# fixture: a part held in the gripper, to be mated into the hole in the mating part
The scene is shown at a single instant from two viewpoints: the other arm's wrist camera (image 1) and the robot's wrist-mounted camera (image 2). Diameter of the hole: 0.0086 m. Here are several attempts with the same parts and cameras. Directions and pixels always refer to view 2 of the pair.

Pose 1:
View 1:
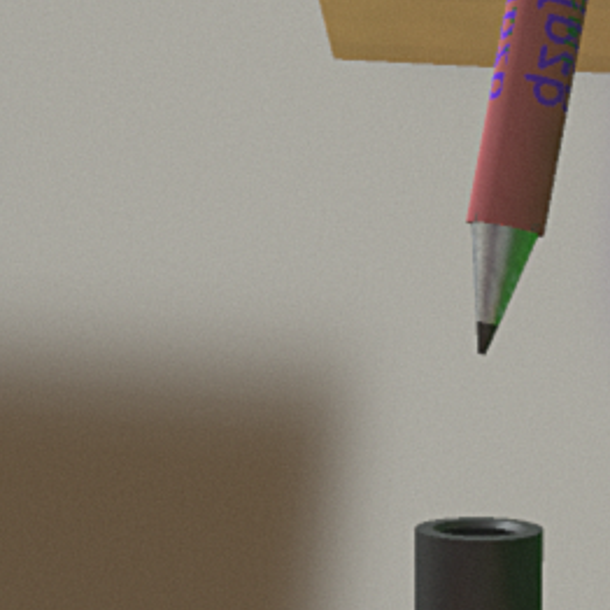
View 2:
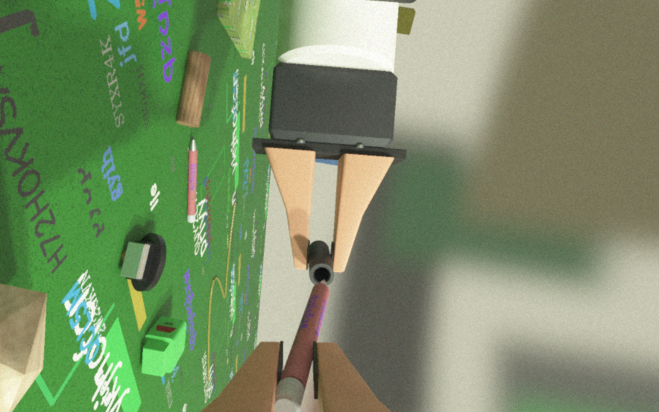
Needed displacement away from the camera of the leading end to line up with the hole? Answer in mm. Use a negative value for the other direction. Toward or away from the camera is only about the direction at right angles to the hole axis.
5.1
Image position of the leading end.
(324, 280)

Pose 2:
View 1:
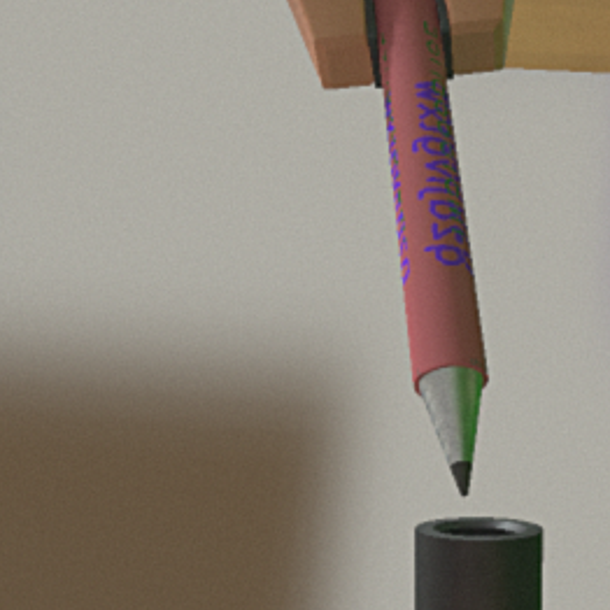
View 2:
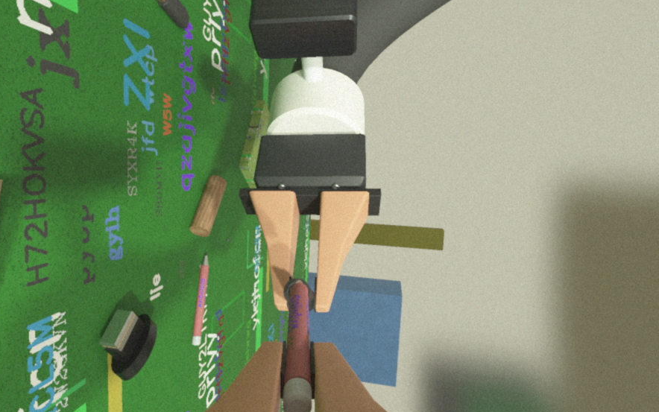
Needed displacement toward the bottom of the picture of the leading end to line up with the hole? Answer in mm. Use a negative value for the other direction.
5.2
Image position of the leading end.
(299, 279)
